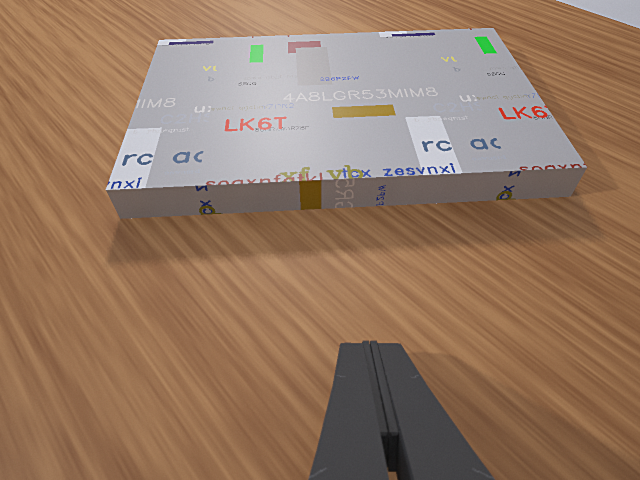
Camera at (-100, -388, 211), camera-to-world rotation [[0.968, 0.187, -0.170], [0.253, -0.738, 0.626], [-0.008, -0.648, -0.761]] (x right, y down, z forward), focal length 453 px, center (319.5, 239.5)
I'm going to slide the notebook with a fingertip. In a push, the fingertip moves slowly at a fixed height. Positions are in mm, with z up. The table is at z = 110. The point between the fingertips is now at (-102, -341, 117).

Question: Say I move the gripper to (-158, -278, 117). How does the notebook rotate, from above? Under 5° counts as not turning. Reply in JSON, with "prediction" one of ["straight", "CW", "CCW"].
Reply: {"prediction": "CW"}

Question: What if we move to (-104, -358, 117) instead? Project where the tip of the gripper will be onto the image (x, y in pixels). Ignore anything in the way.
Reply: (342, 430)

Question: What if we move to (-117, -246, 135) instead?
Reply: (379, 62)
